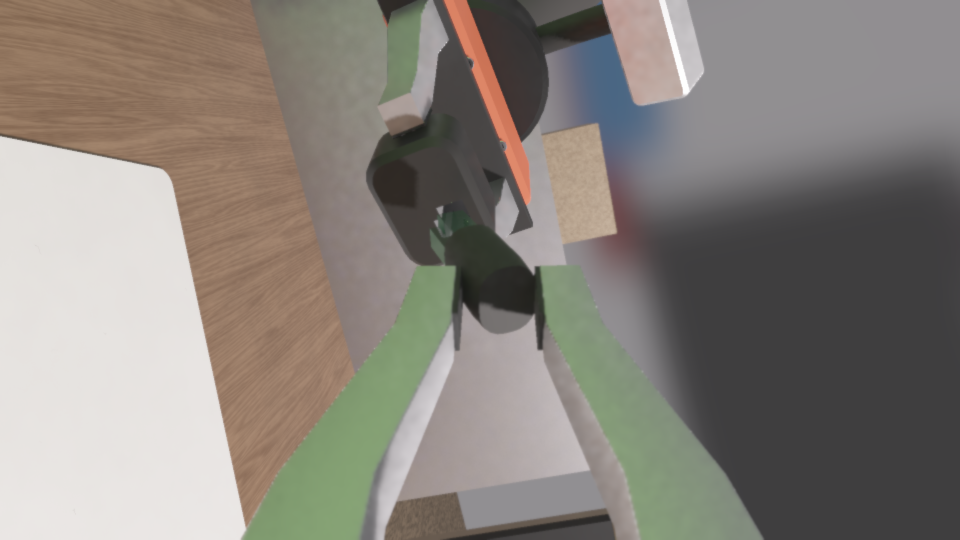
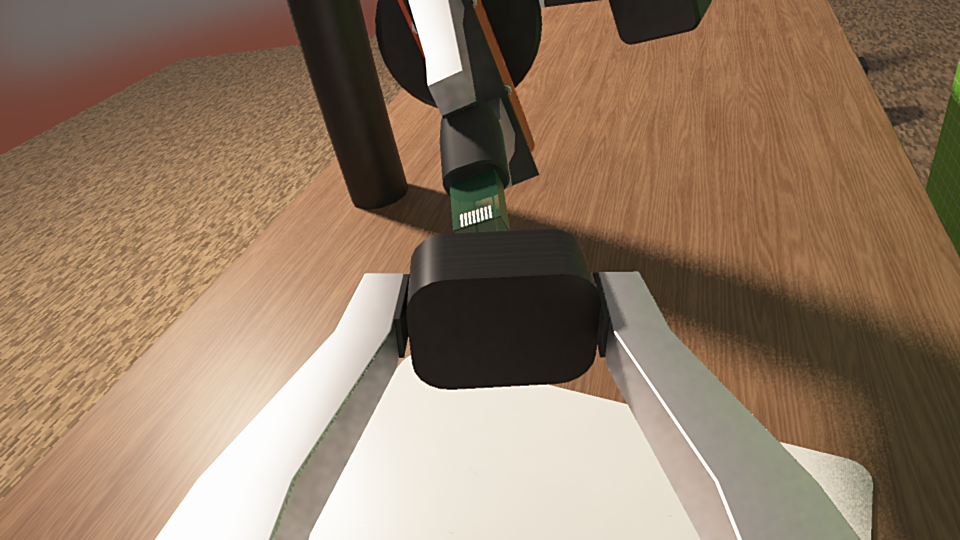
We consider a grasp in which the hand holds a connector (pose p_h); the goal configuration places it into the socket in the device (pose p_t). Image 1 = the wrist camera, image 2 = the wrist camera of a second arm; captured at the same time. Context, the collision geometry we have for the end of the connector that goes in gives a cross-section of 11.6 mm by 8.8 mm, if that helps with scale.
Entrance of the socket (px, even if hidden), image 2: (467, 262)
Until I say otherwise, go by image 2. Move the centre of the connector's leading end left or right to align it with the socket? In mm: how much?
Left, 3.9 mm
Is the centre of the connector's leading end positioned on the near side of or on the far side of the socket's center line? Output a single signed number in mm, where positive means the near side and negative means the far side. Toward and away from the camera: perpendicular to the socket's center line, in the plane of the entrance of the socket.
+0.3
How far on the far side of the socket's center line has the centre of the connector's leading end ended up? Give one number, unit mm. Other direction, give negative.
-0.3
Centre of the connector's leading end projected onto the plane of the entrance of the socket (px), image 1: (454, 210)
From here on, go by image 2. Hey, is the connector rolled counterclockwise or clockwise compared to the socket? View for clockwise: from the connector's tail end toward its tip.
Clockwise
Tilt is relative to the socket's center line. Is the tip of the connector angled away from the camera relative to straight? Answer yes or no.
yes
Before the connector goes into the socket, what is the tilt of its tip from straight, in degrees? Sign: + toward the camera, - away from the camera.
-22.7°
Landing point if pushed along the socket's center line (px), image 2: (485, 259)
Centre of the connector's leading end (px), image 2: (481, 232)
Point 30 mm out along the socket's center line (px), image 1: (451, 286)
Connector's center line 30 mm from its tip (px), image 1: (495, 285)
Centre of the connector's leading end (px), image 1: (451, 233)
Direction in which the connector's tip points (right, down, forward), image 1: [-0.35, -0.41, 0.84]
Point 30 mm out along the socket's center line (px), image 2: (462, 200)
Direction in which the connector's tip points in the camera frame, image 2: [0.09, 0.82, -0.56]
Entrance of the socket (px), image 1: (458, 222)
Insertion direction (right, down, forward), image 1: [0.02, -0.55, 0.83]
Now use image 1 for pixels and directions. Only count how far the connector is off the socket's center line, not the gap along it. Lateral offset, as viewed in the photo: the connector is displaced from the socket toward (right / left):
Left
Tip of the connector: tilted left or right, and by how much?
Left by 20.4°
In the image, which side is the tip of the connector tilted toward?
Left
